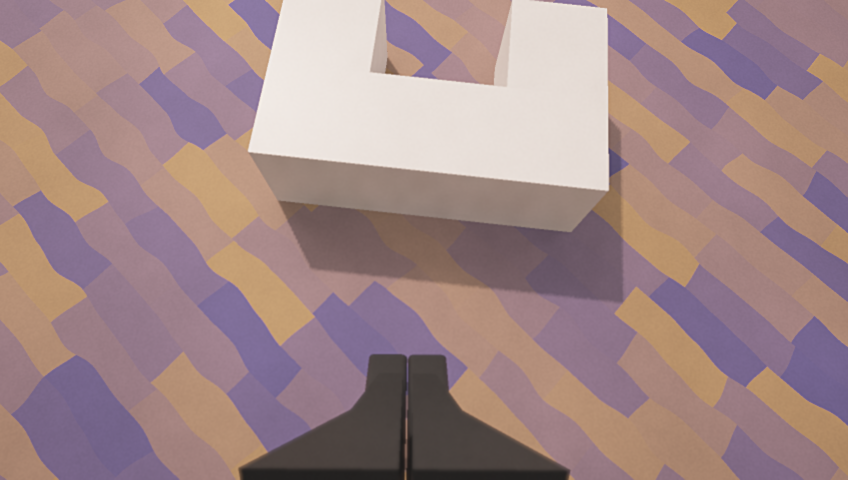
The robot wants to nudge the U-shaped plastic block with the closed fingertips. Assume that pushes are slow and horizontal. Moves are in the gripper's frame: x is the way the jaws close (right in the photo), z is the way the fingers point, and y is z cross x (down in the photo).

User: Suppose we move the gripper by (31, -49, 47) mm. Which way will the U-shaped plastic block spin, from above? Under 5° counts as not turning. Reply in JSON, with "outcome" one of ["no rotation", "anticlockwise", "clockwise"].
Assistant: {"outcome": "anticlockwise"}

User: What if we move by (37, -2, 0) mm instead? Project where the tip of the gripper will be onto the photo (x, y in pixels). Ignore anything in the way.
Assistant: (563, 372)

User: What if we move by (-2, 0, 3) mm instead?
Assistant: (397, 370)

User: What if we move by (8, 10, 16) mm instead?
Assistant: (437, 369)

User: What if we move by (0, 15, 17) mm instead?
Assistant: (407, 380)
